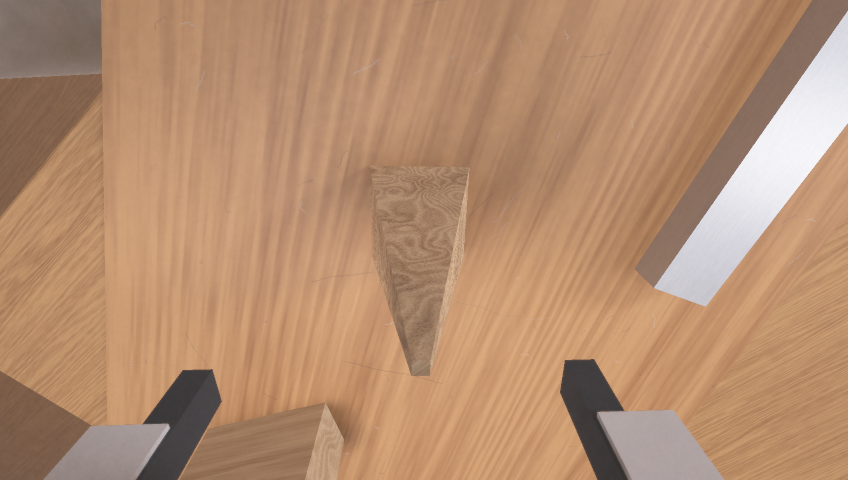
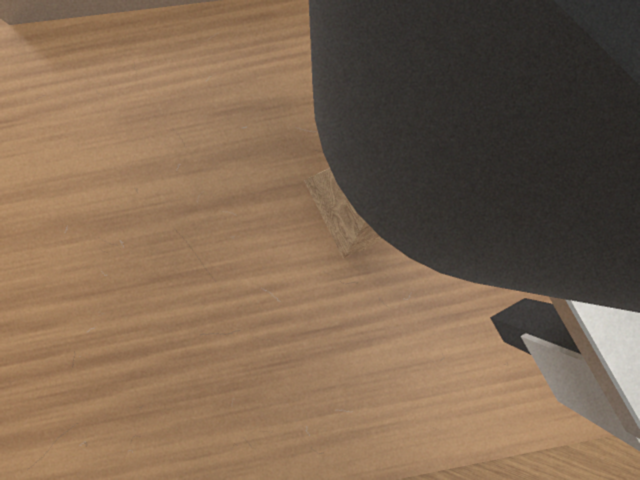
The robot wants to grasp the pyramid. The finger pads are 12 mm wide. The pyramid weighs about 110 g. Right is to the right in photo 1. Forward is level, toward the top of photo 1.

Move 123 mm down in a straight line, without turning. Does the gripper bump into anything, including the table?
Yes
